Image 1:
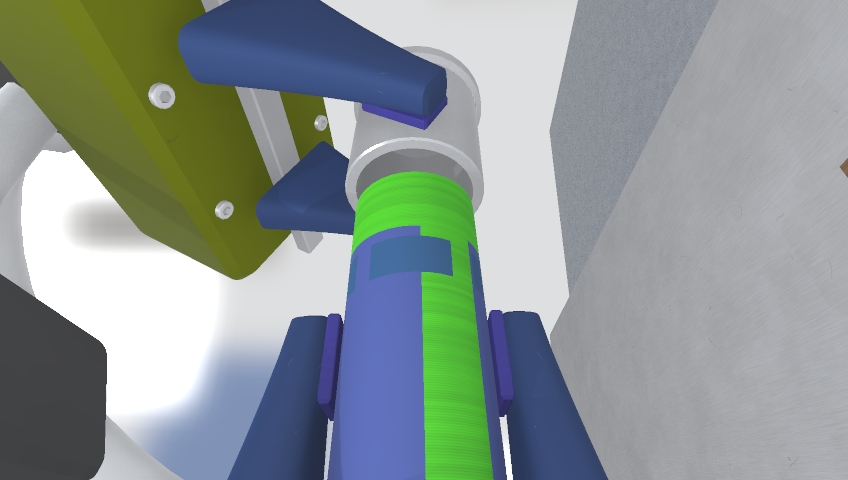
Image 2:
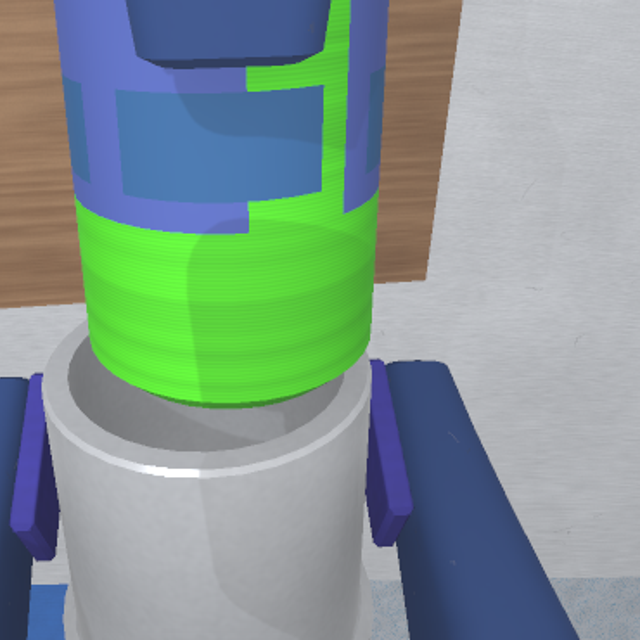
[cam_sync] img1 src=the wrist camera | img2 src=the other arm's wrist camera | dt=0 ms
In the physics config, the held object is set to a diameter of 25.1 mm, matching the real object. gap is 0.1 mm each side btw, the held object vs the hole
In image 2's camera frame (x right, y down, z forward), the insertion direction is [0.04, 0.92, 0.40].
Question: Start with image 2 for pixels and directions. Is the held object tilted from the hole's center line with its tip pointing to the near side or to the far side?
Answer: near side
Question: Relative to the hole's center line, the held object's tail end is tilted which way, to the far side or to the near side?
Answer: far side
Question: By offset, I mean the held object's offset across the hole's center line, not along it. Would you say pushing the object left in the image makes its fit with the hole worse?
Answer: No
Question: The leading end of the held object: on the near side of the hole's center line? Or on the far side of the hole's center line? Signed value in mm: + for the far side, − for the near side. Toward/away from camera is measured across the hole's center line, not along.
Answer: 0
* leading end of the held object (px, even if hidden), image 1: (414, 208)
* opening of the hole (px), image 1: (414, 194)
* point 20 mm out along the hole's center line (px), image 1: (411, 270)
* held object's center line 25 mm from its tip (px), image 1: (415, 309)
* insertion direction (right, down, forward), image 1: [0.01, -0.78, 0.63]
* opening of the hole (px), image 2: (206, 358)
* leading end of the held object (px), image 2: (230, 340)
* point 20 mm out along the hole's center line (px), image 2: (196, 151)
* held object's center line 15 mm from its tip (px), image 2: (226, 184)
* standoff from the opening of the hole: 2 mm
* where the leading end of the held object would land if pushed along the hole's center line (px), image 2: (230, 357)
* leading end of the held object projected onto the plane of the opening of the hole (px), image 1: (414, 202)
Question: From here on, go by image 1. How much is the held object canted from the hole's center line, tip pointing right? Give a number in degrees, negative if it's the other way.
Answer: -2
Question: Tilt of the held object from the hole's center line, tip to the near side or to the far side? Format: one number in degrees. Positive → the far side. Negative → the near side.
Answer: 0
